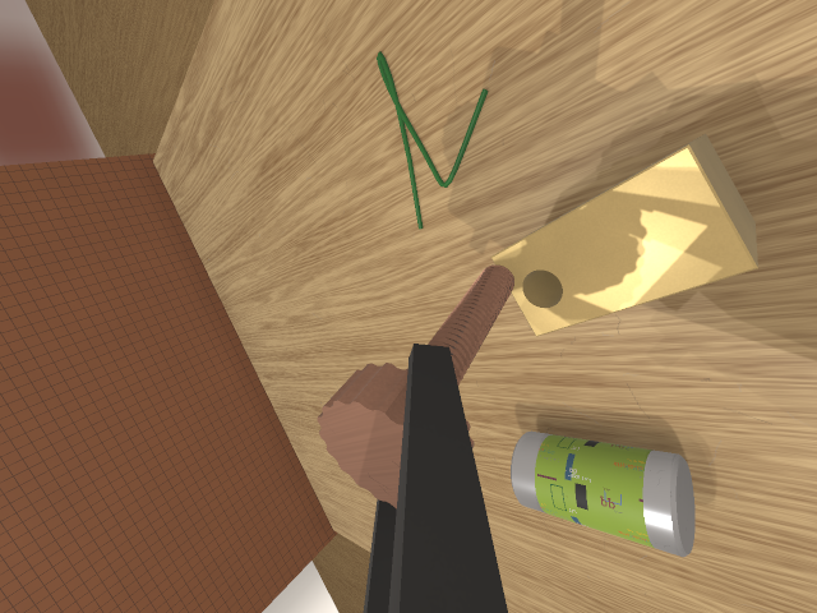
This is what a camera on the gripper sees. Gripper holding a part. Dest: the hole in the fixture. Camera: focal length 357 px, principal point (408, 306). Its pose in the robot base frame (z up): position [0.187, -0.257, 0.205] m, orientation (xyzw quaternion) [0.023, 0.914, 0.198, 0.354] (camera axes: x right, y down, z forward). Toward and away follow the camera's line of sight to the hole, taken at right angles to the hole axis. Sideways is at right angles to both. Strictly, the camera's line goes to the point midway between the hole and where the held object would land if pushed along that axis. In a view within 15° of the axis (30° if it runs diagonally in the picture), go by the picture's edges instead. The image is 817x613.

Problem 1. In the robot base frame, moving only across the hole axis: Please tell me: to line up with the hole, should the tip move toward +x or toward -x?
-x
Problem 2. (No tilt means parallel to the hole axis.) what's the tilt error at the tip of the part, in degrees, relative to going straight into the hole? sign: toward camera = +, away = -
-3.8°
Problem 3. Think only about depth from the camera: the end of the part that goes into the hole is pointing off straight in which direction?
Away from the camera
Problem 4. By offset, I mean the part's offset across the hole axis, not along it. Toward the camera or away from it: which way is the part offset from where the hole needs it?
Away
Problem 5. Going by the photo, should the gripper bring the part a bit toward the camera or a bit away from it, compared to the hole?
A bit toward the camera, 12 mm.
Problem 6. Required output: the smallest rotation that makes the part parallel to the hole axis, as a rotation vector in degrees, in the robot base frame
[7, 10, 0]
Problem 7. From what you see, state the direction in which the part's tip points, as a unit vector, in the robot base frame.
[0.18, -0.12, -0.98]
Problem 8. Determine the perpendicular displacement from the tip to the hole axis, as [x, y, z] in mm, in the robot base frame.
[-18.7, 4.3, 0.0]
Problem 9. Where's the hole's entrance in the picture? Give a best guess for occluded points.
(541, 289)
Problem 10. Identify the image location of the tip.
(497, 279)
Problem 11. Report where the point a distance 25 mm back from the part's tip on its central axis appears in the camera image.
(480, 307)
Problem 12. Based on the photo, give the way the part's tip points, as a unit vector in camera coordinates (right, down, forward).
[0.47, -0.49, 0.73]
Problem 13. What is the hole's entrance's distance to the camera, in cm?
16.3 cm
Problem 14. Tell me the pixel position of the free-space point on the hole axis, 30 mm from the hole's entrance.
(510, 317)
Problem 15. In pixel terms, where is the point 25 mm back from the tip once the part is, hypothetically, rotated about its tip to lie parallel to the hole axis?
(468, 300)
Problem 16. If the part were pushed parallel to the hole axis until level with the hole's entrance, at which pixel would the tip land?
(500, 277)
